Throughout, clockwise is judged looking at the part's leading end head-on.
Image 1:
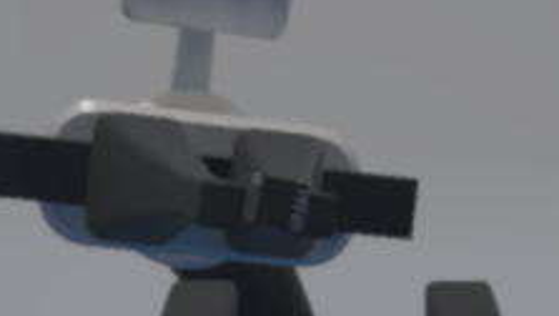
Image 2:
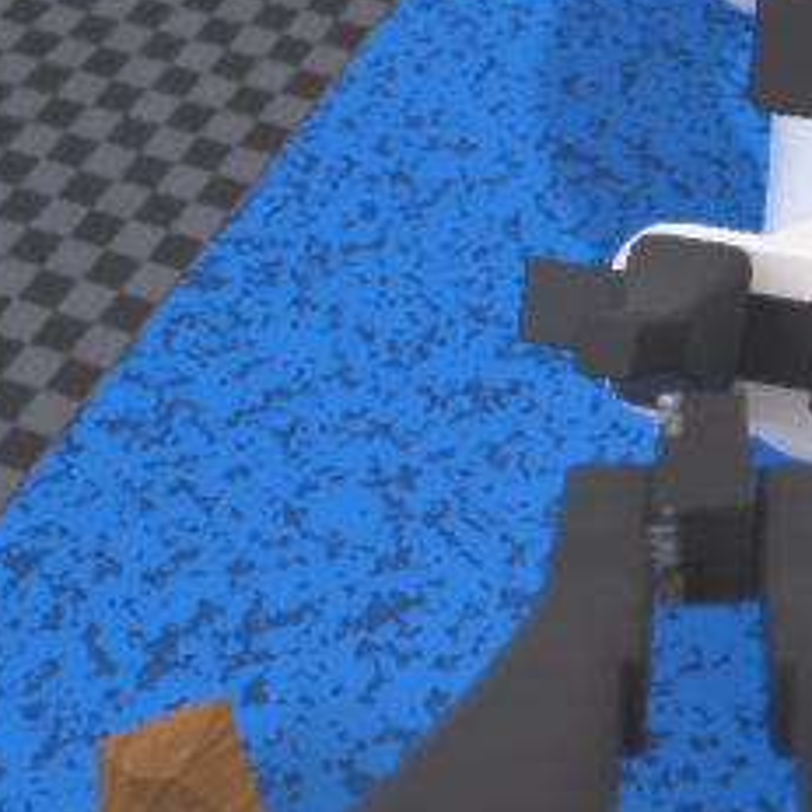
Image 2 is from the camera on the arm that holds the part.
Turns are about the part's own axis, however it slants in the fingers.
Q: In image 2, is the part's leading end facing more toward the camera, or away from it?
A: away
